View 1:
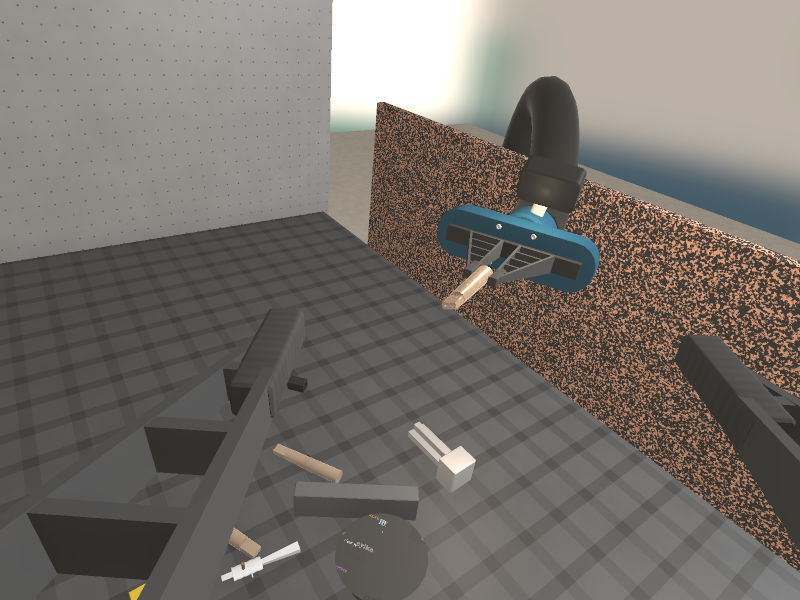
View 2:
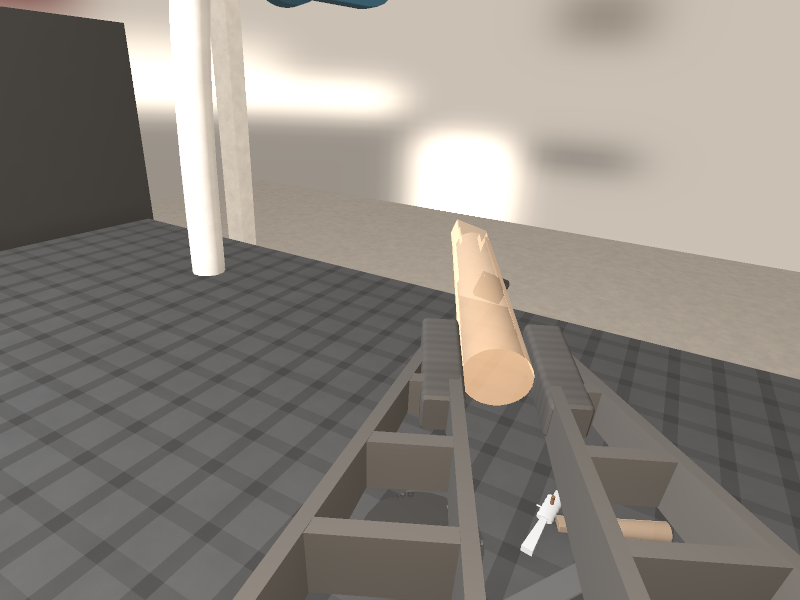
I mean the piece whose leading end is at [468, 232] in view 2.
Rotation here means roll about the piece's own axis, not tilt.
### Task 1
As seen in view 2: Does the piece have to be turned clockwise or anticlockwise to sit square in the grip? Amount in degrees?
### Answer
19.3° anticlockwise
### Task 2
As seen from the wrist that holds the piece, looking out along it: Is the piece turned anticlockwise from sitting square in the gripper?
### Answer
No
